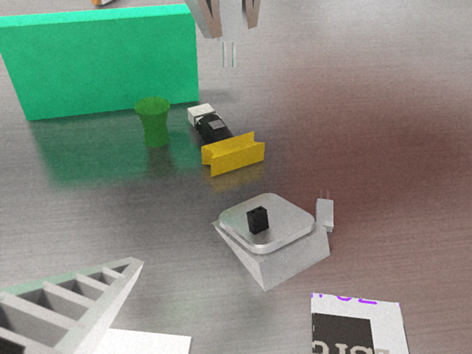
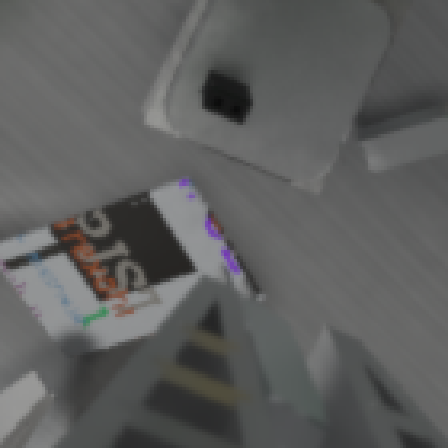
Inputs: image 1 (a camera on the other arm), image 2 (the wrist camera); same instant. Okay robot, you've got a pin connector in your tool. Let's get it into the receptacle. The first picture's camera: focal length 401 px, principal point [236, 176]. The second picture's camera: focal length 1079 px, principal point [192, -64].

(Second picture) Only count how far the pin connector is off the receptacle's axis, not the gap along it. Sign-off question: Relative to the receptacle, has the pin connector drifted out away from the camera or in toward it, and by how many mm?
In toward the camera, 0.9 mm

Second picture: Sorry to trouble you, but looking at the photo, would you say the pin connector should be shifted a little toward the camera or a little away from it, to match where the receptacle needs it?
away

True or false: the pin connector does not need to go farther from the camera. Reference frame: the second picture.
False

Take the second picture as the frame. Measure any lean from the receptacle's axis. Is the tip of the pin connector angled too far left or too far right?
Too far left

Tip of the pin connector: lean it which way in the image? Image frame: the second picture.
Right

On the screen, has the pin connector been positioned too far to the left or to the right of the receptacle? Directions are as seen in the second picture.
It has been positioned too far to the left.

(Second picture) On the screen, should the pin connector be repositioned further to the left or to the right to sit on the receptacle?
It should be repositioned further to the right.

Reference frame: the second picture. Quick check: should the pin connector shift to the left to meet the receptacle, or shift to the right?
It should shift to the right.

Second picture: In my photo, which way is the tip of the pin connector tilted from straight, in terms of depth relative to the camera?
Toward the camera

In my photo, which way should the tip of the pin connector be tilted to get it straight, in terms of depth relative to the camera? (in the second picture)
Away from the camera

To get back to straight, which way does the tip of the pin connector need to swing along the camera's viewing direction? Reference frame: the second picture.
Away from the camera
